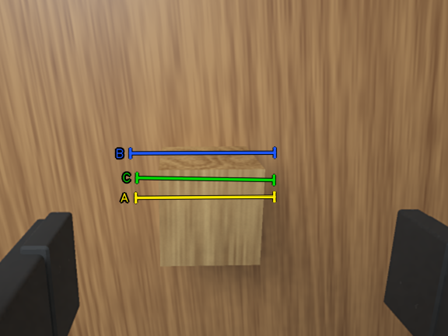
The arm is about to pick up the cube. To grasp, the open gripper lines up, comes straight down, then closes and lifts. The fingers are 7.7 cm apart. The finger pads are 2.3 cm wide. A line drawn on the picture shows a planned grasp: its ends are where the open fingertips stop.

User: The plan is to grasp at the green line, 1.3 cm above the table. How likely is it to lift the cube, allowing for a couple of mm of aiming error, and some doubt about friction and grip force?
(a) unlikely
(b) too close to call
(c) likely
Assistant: c
